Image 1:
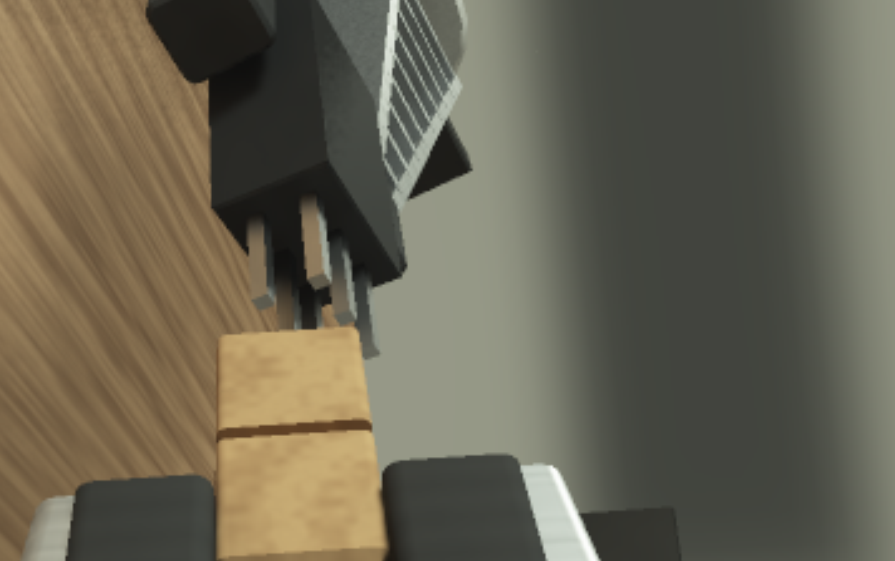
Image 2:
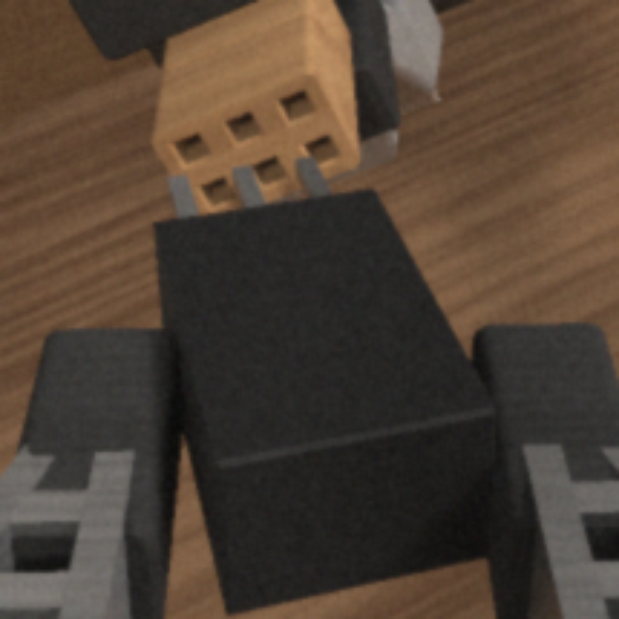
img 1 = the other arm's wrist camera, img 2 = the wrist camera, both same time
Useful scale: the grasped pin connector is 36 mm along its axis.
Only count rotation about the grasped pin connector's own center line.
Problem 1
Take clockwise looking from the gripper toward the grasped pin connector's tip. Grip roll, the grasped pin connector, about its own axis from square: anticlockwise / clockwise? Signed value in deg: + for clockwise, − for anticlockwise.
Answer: -2
